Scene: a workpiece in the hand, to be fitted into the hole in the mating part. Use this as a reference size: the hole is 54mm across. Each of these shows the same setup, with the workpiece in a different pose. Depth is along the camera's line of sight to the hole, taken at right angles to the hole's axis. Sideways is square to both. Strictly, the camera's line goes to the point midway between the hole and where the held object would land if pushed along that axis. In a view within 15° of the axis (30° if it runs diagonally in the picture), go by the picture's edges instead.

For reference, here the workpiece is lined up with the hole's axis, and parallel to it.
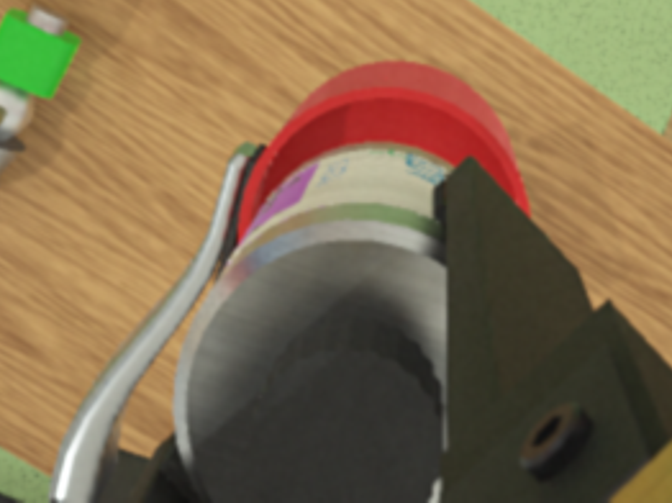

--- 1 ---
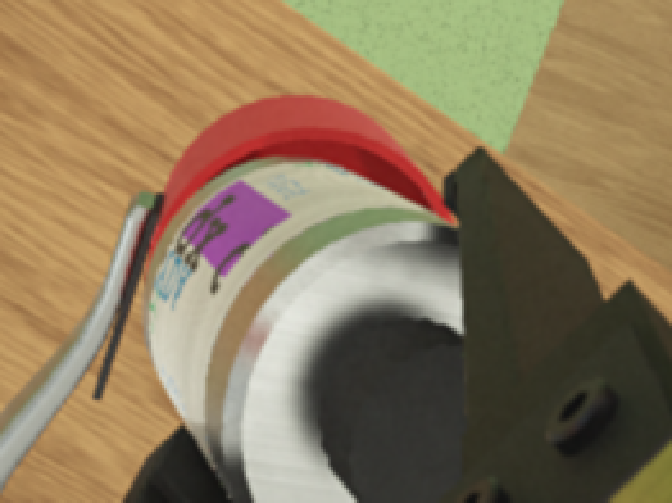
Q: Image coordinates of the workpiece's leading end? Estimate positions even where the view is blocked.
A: (276, 291)
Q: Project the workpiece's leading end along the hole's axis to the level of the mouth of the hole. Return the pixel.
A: (274, 278)

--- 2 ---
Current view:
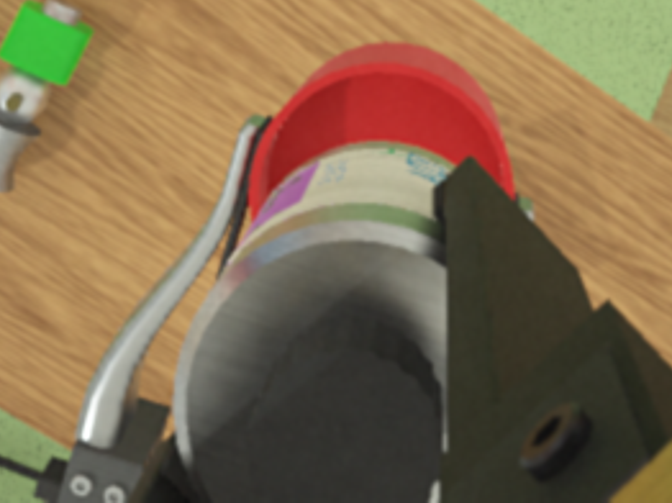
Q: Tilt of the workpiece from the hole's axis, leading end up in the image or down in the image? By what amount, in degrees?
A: 0°
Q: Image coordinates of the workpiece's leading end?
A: (379, 273)
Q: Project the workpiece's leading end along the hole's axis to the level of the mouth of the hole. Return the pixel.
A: (391, 203)

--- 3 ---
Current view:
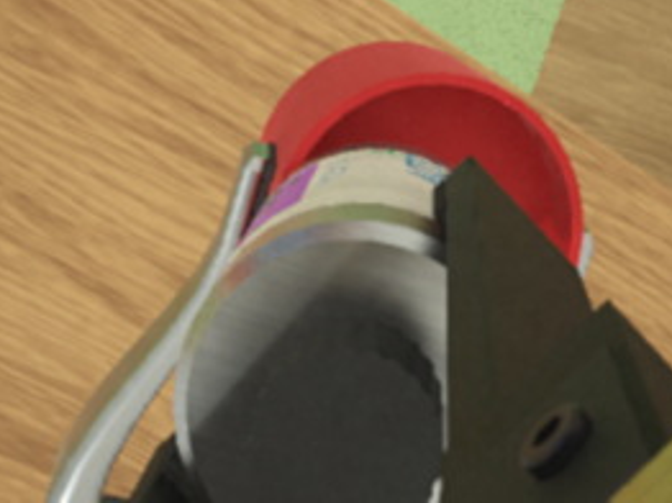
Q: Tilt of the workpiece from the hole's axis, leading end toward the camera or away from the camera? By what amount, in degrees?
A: 7° away
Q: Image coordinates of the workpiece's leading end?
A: (377, 274)
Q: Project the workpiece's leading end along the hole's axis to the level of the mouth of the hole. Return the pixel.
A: (373, 265)

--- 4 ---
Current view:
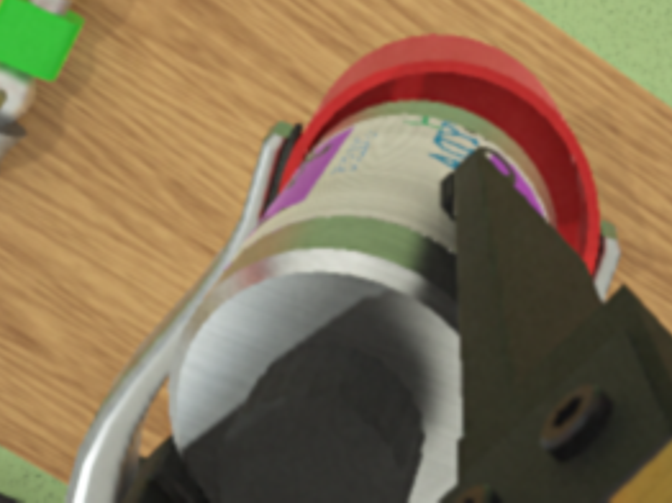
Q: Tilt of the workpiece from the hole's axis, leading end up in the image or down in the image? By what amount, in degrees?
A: 11° up
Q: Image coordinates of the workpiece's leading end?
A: (424, 225)
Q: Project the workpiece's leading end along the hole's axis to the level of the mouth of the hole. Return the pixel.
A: (424, 217)

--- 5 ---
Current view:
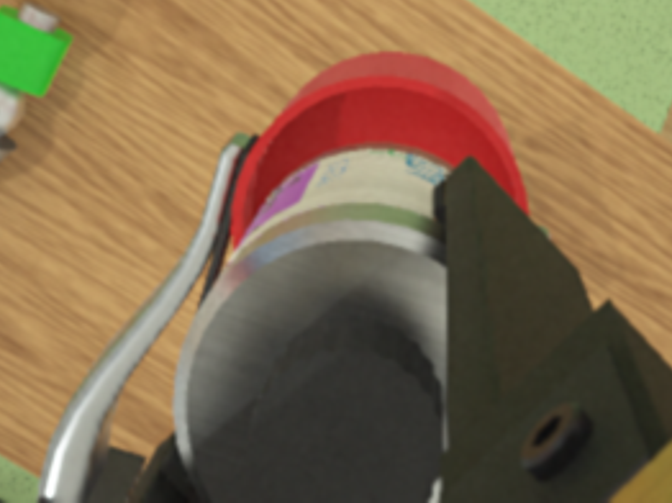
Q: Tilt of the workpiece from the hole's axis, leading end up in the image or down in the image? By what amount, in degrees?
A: 0°
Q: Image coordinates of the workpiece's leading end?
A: (377, 274)
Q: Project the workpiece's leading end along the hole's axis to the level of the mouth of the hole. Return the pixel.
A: (383, 240)

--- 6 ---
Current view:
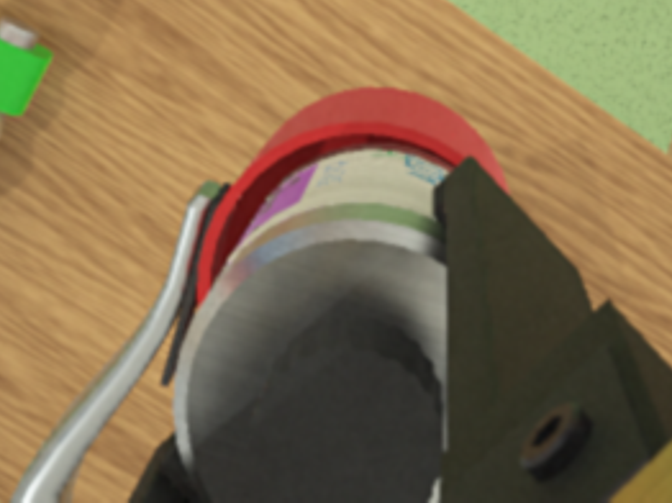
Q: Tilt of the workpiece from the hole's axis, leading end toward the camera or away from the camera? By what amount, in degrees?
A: 0°
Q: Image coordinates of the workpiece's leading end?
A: (376, 275)
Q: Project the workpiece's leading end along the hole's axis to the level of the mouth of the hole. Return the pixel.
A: (376, 275)

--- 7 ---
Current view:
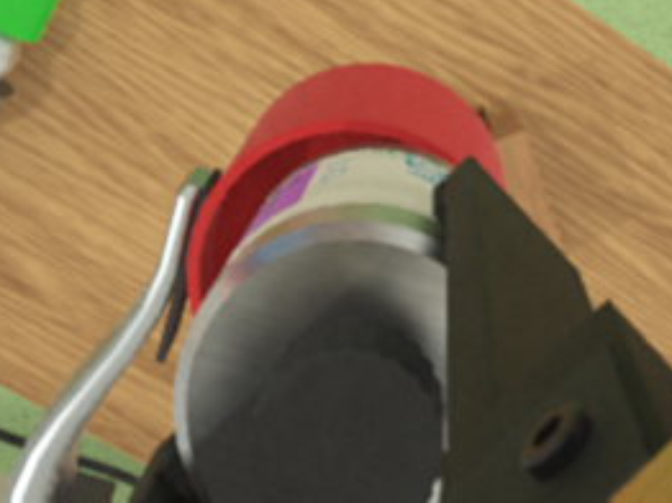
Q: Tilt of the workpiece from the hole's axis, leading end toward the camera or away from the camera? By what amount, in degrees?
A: 6° away
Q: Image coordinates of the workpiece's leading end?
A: (377, 274)
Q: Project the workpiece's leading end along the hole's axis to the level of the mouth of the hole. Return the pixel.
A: (378, 269)
